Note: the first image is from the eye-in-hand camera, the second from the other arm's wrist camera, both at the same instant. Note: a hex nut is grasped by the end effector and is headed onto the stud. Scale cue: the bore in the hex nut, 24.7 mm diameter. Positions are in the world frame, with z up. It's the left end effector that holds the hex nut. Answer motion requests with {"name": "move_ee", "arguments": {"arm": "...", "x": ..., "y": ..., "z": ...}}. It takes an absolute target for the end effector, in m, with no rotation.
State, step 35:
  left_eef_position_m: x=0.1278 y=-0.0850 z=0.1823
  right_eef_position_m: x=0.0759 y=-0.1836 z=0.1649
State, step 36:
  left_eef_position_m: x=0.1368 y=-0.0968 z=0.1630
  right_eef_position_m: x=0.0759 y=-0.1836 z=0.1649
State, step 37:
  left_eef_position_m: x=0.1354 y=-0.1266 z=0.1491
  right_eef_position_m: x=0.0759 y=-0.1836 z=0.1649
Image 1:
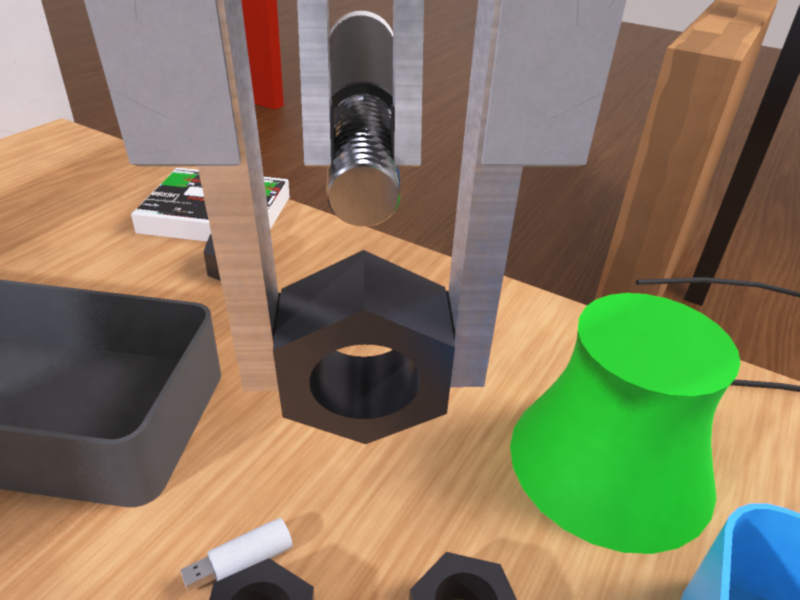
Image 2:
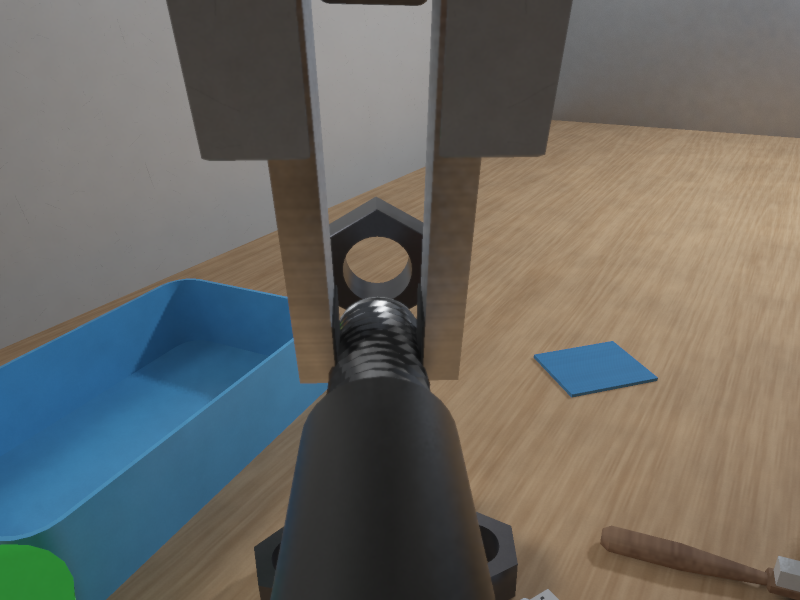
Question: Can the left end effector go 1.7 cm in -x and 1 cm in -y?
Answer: {"name": "move_ee", "arguments": {"arm": "left", "x": 0.1184, "y": -0.1366, "z": 0.1491}}
